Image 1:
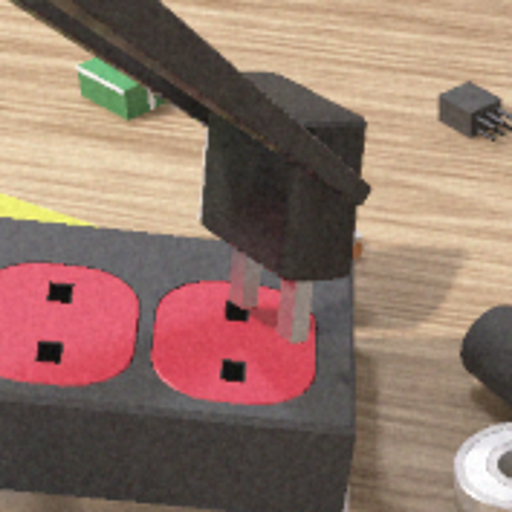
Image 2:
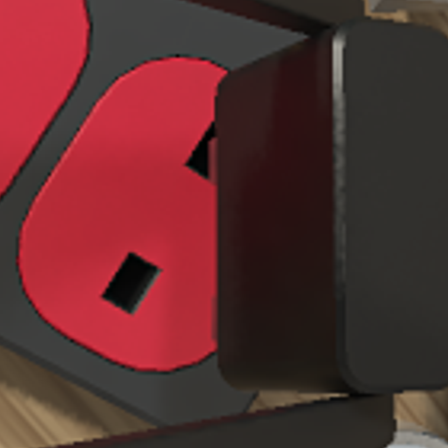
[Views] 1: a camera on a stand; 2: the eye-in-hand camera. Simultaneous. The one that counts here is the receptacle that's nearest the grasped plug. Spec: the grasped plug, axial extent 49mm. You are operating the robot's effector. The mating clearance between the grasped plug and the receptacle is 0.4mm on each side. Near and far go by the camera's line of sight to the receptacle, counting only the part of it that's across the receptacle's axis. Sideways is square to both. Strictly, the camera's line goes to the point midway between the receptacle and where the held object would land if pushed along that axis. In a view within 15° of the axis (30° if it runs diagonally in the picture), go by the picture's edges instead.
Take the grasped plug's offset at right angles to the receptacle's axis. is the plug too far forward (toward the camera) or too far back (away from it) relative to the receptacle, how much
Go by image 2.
too far back, 6 mm
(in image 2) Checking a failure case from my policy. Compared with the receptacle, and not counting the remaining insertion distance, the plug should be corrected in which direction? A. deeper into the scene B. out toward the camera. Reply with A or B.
B
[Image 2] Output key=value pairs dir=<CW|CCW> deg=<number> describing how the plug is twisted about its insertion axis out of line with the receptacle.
dir=CCW deg=28.3
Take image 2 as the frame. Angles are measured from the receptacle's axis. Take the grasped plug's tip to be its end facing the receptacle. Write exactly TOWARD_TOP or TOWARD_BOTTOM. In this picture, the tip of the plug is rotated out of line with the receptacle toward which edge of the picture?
TOWARD_BOTTOM
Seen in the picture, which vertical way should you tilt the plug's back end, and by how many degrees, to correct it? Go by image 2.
Down, 15.9°
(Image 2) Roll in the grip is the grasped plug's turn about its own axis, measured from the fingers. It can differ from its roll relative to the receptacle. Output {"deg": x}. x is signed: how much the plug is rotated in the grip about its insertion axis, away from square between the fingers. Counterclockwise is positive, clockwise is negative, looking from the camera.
{"deg": -4.1}
